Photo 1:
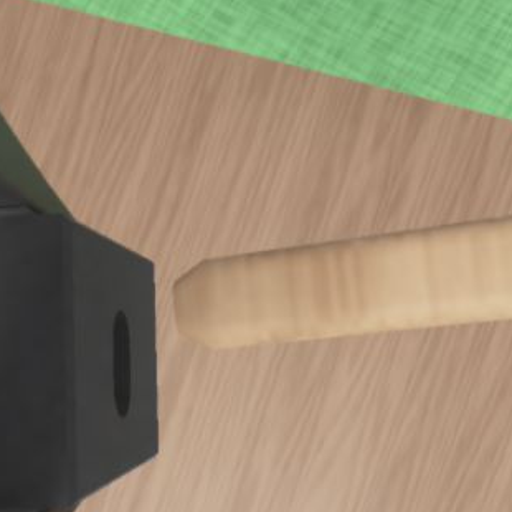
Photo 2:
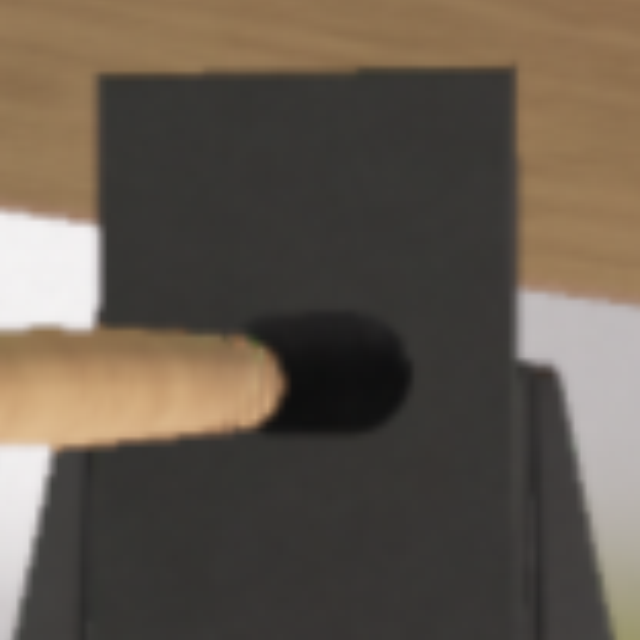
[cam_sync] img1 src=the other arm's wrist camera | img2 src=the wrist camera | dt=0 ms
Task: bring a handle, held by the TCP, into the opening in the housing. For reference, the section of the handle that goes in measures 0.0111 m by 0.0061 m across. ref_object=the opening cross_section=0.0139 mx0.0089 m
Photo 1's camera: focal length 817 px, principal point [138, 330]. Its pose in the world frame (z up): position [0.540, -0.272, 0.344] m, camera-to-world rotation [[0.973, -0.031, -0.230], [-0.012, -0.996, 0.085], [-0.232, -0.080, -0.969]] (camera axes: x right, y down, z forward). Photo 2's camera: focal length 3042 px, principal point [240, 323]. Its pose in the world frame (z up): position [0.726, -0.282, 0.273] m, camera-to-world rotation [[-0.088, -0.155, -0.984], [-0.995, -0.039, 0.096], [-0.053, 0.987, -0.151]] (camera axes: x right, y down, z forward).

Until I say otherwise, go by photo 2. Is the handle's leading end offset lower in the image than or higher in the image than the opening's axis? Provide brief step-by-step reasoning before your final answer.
Leading end at [208, 382], opening at [314, 373]
Gap along the axis ≈ 7.8 mm
Pushed straight in, it lands at [218, 398]
Its miss has a component of 23.3 px down in the image
Scale that way ≈ 13.85 px/mm
Offset = 23.3 / 13.85 = 1.7 mm
Answer: Lower
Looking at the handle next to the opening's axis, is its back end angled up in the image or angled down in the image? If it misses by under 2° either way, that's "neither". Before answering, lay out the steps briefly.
Leading end at [208, 382]
50 mm back along its center line: [44, 385]
If it were straight, that would be at [113, 248]
The difference has a component of 134.4 px down in the image
At about 18.74 px/mm, that's 134.4 / 18.74 = 7.2 mm
Its back end leans asin(7.2 / 50) = 8° that way, so its leading end points up in the image
Answer: Down
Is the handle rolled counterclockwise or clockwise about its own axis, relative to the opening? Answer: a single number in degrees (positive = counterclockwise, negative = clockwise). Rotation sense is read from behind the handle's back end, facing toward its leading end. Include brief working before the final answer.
Across its leading end, its midline runs from [207, 356] to [208, 409]
Matched to the opening, that would run from [207, 356] to [208, 409]
So it's rolled about 0°
Answer: 0
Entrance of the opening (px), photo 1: [122, 363]
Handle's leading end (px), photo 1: [178, 307]
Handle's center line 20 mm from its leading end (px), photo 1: [343, 287]
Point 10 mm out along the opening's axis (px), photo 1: [199, 362]
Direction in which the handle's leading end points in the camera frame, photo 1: [-0.93, 0.11, 0.36]
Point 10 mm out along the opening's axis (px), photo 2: [304, 352]
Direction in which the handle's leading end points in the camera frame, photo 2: [0.16, 0.02, 0.99]
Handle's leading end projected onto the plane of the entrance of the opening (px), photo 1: [117, 310]
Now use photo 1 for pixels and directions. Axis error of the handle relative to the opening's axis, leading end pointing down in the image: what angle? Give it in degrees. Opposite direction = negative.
4
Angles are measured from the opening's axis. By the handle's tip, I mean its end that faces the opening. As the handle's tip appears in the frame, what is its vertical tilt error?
Tip tilted down
